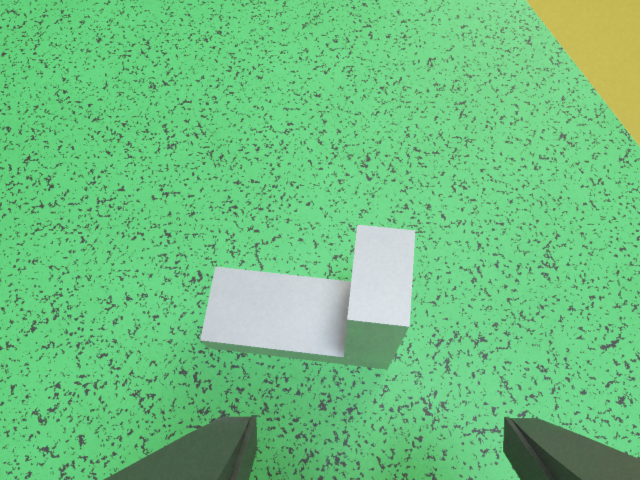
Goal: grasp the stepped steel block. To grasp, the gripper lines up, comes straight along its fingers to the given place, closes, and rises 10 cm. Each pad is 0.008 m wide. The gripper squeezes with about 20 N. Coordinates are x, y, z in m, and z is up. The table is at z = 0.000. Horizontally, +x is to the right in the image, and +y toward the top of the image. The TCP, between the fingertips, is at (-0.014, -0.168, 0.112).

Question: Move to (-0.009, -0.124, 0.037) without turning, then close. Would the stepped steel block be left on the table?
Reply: No

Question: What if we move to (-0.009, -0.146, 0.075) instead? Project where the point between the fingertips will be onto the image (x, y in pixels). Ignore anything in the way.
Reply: (383, 362)

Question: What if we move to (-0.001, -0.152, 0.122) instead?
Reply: (443, 347)

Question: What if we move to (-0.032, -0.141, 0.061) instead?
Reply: (304, 354)
